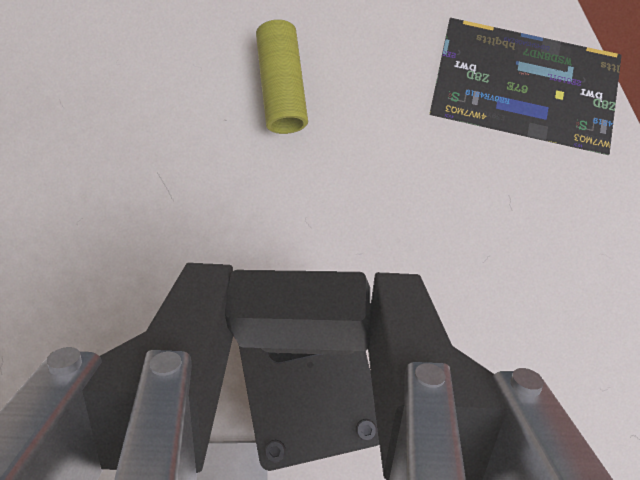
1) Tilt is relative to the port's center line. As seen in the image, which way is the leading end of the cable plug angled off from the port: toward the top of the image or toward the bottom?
bottom

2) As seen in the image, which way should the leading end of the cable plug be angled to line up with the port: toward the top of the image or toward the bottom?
top

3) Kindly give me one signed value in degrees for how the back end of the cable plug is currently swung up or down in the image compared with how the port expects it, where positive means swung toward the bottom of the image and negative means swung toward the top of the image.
-17°

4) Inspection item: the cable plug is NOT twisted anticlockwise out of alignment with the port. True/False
True

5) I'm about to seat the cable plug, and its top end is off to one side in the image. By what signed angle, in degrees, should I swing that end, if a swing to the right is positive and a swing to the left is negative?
5°

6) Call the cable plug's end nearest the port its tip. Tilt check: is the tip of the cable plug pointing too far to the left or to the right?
right

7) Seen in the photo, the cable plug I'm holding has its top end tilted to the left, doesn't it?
Yes

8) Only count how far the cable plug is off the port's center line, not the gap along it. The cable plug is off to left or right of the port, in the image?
Right
